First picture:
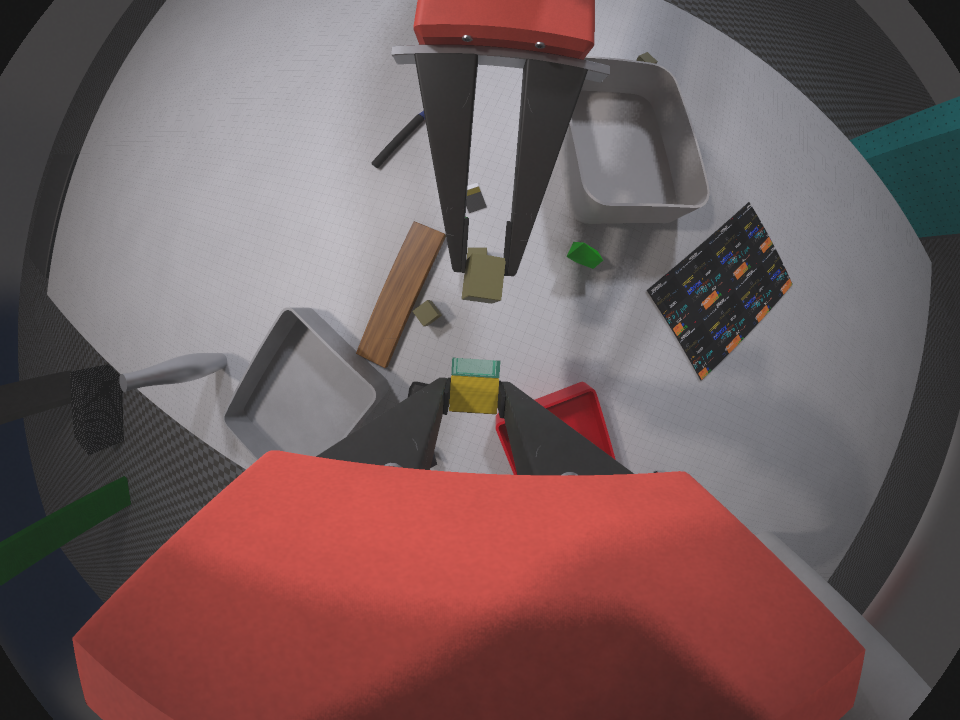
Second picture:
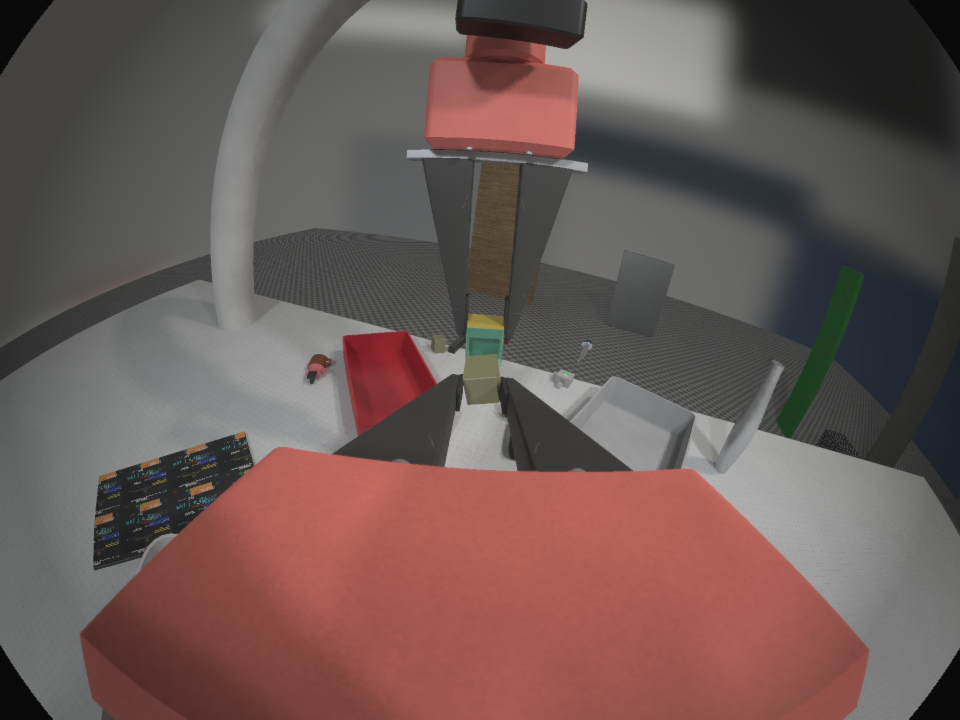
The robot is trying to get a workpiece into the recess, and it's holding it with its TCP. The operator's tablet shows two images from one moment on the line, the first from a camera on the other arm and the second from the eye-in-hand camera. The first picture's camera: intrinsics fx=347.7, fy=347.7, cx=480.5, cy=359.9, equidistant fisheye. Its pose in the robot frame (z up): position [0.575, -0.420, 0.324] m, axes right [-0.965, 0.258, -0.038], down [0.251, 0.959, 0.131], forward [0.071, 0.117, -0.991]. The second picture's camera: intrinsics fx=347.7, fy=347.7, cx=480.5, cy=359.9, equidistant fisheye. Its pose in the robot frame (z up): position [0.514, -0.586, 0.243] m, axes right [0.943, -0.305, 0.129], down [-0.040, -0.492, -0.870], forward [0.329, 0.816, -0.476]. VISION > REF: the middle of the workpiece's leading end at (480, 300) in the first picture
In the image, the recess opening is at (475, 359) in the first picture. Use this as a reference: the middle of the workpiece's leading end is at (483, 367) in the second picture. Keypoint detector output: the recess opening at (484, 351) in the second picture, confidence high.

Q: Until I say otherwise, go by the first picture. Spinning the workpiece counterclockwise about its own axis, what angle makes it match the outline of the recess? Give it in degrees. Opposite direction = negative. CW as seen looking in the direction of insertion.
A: -12
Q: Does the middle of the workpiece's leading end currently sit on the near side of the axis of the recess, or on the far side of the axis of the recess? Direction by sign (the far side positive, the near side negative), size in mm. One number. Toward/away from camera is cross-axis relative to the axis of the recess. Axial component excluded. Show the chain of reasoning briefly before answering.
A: The first picture: leading end at (480, 300), recess at (475, 359)
The second picture: leading end at (483, 367), recess at (484, 351)
Let g be the gap along the axis, d the offset away from the first picture's camera, and s the offset to the right in the first picture
s ≈ 0.4 mm
In the first picture it looks 30.3 mm out along the axis: 1.0 g - 0.01 d = 30.3
In the second picture it looks 9.2 mm out along the axis: 0.57 g + 0.82 d - 0.05 s = 9.2
Solving: g = 30.2 mm, d = -9.8 mm
Answer: -9.8
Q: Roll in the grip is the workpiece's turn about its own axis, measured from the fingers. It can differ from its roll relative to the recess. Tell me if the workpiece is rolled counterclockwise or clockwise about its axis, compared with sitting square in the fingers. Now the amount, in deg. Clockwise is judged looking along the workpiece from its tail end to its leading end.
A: 12° counterclockwise
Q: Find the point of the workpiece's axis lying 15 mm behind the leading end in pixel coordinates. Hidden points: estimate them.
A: (483, 271)
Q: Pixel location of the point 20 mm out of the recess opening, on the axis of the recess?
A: (478, 322)
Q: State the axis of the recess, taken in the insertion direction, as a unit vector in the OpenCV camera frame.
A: [-0.07, 1.00, -0.01]
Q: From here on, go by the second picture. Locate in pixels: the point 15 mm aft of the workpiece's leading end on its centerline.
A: (482, 383)
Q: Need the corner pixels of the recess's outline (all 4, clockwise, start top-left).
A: (469, 337), (500, 339), (497, 364), (468, 362)
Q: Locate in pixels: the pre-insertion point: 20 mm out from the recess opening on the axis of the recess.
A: (483, 370)
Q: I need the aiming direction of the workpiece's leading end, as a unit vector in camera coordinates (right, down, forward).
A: [0.07, -0.55, 0.83]
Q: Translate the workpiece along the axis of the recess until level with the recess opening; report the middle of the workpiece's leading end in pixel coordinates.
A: (484, 338)
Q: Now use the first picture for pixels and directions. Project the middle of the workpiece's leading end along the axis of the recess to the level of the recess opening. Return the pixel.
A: (476, 359)
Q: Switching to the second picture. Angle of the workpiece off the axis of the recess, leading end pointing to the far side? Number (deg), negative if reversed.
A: 3
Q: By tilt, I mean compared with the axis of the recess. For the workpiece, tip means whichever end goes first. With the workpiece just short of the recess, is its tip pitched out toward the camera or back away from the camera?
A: Back away from the camera
